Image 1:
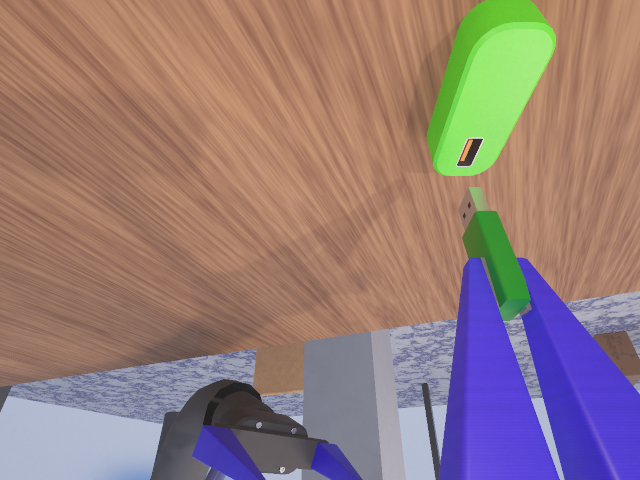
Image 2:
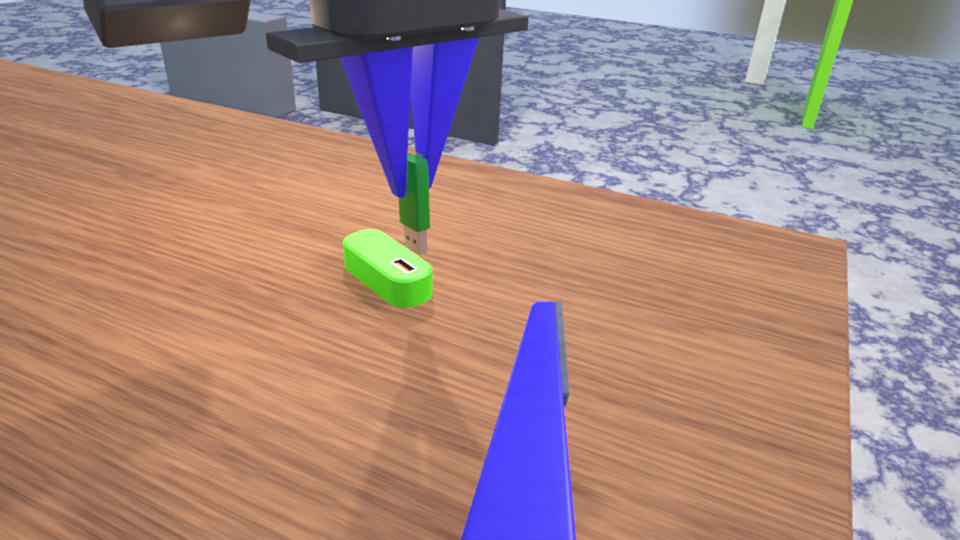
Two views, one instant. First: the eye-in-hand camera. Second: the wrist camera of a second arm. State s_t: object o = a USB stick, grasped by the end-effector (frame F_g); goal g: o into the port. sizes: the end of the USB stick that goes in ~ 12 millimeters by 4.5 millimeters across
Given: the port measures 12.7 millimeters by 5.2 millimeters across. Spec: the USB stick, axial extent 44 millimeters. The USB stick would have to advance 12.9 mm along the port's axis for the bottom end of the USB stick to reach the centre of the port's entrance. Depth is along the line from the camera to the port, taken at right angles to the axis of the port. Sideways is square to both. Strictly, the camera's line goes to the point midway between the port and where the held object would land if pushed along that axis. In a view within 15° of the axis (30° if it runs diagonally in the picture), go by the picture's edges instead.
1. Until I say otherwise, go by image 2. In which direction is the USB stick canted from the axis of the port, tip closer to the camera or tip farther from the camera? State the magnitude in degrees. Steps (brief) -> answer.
Tip at (415, 249)
30 mm back along its center line: (413, 187)
If it were straight, that would be at (415, 189)
The difference has a component of 1.6 px farther from the camera
At about 0.95 px/mm, that's 1.6 / 0.95 = 1.7 mm
Its back end leans asin(1.7 / 30) = 3° that way, so its tip points closer to the camera
Answer: 3 degrees closer

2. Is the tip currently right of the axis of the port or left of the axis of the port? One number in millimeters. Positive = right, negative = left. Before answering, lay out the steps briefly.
Tip at (415, 249), port at (403, 265)
Gap along the axis ≈ 12.9 mm
Pushed straight in, it lands at (416, 273)
Its miss has a component of 12.2 px right
Scale that way ≈ 2.14 px/mm
Offset = 12.2 / 2.14 = 5.7 mm
Answer: 5.7

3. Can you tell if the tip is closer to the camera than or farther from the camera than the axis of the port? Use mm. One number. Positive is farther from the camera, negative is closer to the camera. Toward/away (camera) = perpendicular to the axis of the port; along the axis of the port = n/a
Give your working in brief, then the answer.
Image 2: tip at (415, 249), port at (403, 265)
Image 1: tip at (469, 198), port at (469, 152)
Let g be the gap along the axis, d the offset away from image 2's camera, and s the offset to the right in image 2
s ≈ 5.7 mm
In image 2 it looks 7.0 mm out along the axis: 0.86 g + 0.51 d - 0.01 s = 7.0
In image 1 it looks -4.8 mm across the axis (right is positive): 0.91 d + 0.41 s = -4.8
Solving: g = 12.9 mm, d = -7.8 mm
Answer: -7.8

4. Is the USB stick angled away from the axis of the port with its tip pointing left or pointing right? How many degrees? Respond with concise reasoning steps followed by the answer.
Tip at (415, 249)
30 mm back along its center line: (413, 187)
If it were straight, that would be at (415, 189)
The difference has a component of 1.8 px left
At about 2.32 px/mm, that's 1.8 / 2.32 = 0.8 mm
Its back end leans asin(0.8 / 30) = 2° that way, so its tip points right
Answer: 2 degrees right

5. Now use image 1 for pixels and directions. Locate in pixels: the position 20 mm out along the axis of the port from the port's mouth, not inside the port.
(483, 195)

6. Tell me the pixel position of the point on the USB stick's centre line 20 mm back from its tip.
(485, 243)

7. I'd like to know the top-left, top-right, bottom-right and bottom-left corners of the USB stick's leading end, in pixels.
(468, 186), (481, 186), (469, 210), (457, 210)

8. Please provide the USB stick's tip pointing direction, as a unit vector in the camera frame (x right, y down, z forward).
[-0.01, -0.79, 0.61]

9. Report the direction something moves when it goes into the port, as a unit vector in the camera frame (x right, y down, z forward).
[0.00, -0.83, 0.56]

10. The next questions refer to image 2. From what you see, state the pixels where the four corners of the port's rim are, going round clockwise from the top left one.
(391, 261), (400, 258), (416, 269), (407, 272)

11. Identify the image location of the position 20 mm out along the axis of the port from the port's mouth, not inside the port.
(403, 228)

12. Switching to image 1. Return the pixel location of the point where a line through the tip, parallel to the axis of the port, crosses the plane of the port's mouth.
(461, 172)
